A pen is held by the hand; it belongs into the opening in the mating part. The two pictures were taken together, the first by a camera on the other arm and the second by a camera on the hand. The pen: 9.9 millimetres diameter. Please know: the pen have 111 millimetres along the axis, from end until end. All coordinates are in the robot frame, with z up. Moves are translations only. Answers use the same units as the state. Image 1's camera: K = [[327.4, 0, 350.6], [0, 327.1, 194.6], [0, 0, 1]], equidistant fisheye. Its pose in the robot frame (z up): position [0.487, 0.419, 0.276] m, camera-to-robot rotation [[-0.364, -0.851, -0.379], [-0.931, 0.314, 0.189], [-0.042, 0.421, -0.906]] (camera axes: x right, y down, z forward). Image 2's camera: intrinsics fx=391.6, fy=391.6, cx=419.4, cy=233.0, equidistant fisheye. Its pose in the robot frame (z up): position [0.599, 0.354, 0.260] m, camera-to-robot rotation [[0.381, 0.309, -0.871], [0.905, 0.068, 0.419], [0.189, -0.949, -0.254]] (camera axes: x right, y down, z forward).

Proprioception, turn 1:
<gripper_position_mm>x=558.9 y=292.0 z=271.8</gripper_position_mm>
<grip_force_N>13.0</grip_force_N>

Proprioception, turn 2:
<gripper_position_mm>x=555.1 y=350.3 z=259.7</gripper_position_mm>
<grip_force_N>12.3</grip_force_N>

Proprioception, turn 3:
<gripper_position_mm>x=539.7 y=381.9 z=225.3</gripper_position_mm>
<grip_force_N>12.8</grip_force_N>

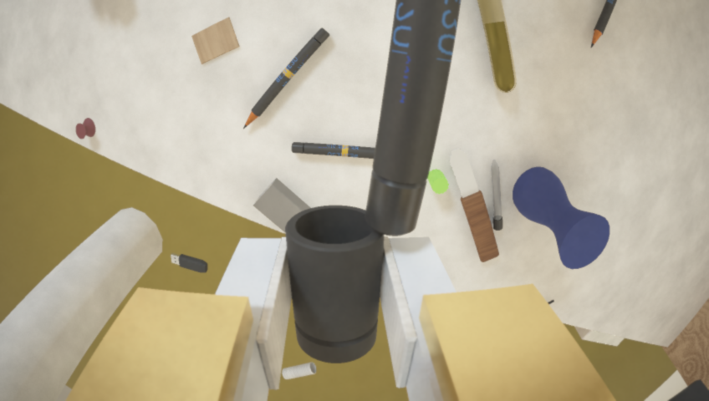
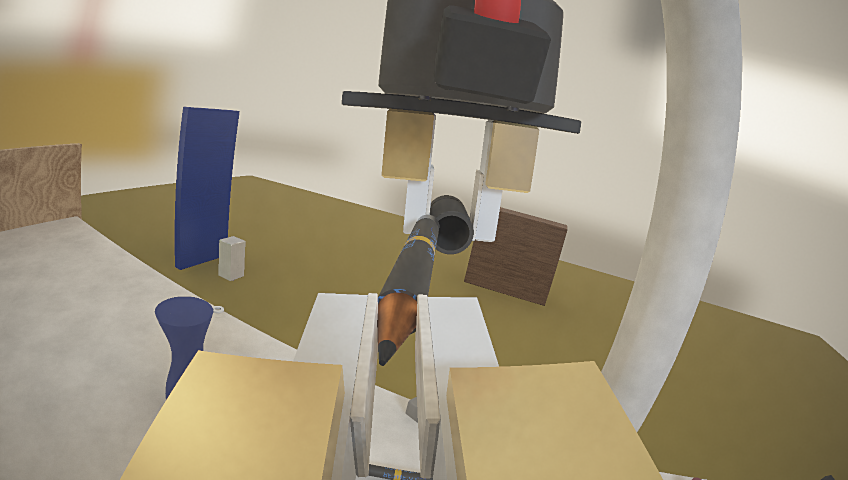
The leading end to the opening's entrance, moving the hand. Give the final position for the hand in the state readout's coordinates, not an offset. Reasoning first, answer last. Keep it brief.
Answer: Now at x=539.7 y=381.9 z=225.3
Move by x=2.8 y=10.3 z=-1.6
x: 539.7 + 2.8 = 542.5
y: 381.9 + 10.3 = 392.2
z: 225.3 - 1.6 = 223.7
So: x=542.5 y=392.2 z=223.7
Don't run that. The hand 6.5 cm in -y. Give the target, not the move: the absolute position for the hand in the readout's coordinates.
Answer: x=539.7 y=316.9 z=225.3
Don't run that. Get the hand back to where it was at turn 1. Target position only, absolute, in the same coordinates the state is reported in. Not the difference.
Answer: x=558.9 y=292.0 z=271.8
